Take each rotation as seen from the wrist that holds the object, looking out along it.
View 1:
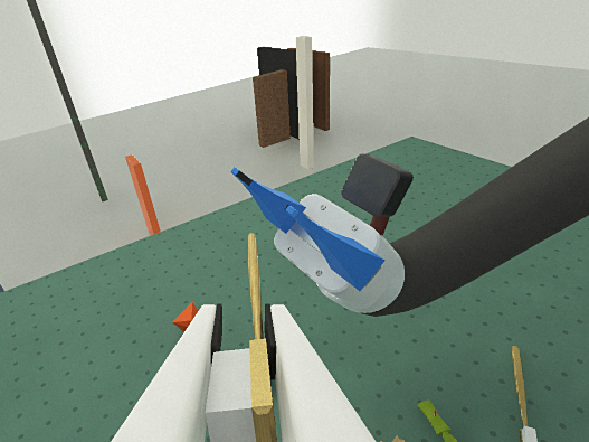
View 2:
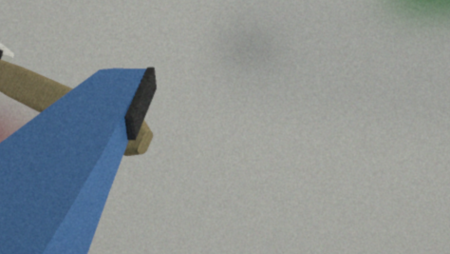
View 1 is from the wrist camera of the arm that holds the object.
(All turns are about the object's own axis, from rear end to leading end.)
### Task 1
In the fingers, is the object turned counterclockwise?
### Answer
yes
